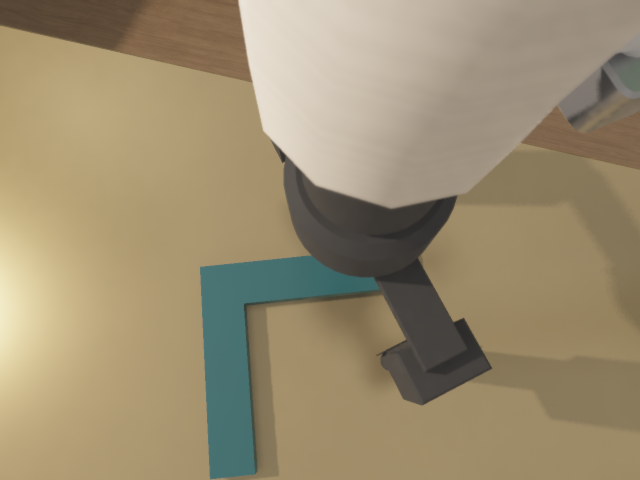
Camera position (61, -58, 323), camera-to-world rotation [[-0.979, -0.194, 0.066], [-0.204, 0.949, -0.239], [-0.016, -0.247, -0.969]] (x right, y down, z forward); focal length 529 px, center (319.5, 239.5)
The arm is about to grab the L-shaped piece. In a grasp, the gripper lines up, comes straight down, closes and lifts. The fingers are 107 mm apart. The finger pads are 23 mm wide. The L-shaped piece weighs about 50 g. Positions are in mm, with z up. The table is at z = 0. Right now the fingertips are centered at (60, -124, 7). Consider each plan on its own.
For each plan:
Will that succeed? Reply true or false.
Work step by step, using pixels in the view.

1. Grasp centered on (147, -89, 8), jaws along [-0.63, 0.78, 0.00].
Open fingertips: (163, 217) and (234, 375)
Their height above the table: 8 mm
Way in: a finger hits the L-shaped piece at (248, 368).
Answer: false

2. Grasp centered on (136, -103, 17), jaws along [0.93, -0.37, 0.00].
Open fingertips: (146, 223) and (293, 321)
Their height above the table: 17 mm
Way in: clear.
Between the pads: nothing. They close 7 mm short of it.
Answer: false

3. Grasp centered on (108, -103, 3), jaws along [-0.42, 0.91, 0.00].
Open fingertips: (251, 202) and (286, 371)
Their height above the table: 3 mm
Way in: clear.
The fingers overlap it by 7 mm from their tips.
Width at the pads: 27 mm
Once gripped, the pads press on it head-on.
Weight: about 50 g
Center of mass: (271, 324), 26 mm horizontally from the middle of where it's gripped
The pads can hold that.
Answer: true

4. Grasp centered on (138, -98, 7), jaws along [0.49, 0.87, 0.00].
Open fingertips: (154, 350) and (276, 217)
Their height above the table: 7 mm
Way in: clear.
The fingers overlap it by 3 mm from their tips.
They meet a corner or a slope.
That's too steep for friction to hold.
Answer: false

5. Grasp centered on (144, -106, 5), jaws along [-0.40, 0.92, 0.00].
Open fingertips: (197, 186) and (224, 354)
Their height above the table: 5 mm
Way in: a finger hits the L-shaped piece at (242, 351).
Answer: false
